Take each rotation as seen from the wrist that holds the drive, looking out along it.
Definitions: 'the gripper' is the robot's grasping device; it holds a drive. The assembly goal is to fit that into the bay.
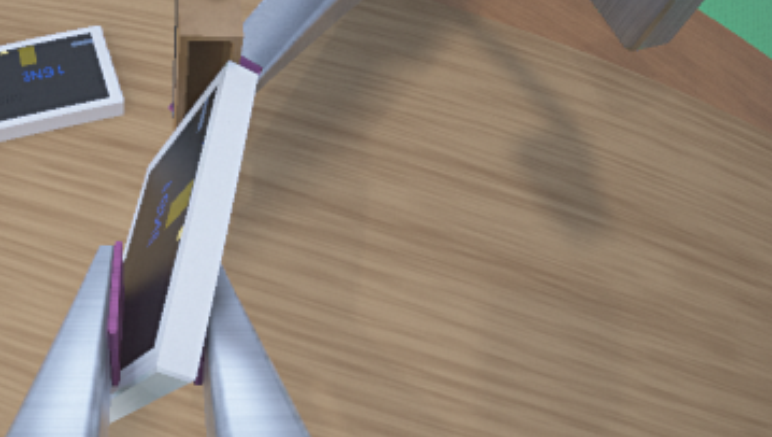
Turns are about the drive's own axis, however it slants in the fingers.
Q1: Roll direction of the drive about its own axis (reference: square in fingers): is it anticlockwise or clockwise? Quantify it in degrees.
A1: 22.0° clockwise
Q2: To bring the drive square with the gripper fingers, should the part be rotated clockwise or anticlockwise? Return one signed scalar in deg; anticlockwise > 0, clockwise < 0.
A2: 22.0
